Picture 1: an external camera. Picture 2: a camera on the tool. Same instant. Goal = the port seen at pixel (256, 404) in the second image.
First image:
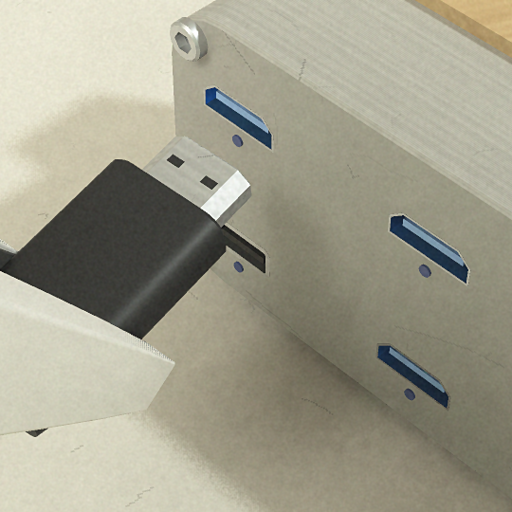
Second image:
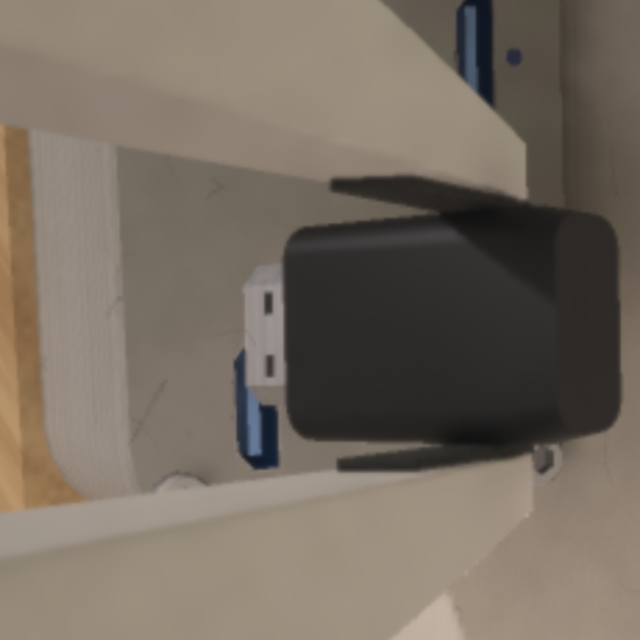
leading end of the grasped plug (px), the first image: x=213, y=161
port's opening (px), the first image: x=238, y=114
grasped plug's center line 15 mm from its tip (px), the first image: x=143, y=232
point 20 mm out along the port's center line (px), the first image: x=139, y=179
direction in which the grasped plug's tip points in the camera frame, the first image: [0.61, -0.68, 0.40]
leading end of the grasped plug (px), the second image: x=262, y=335
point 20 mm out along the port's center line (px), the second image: x=342, y=424
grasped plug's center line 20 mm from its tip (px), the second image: x=390, y=331
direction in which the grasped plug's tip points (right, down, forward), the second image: [-0.76, 0.00, 0.66]
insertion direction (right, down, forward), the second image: [-0.62, -0.10, 0.78]
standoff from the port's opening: 13.4 mm
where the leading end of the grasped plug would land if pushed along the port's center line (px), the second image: x=207, y=326
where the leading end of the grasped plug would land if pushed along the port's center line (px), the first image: x=280, y=116

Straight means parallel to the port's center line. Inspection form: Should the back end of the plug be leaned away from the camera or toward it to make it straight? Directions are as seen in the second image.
The back end should be leaned 9° toward the camera.

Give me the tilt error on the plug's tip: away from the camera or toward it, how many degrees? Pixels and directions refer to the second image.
Toward the camera, 9°

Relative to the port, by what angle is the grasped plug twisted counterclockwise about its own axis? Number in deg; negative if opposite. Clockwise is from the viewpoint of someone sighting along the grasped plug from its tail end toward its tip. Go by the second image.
-4

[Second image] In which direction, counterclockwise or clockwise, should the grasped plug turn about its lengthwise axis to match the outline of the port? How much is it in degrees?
4° counterclockwise

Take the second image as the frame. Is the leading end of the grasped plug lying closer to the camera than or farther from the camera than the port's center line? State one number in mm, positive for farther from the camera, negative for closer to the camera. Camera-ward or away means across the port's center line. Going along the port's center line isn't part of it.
-7.3

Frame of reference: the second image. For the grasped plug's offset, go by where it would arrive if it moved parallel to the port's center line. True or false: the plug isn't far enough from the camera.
True

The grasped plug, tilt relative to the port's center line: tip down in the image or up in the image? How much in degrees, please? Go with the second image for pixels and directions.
7° down

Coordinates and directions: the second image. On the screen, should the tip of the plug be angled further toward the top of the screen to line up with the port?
Yes
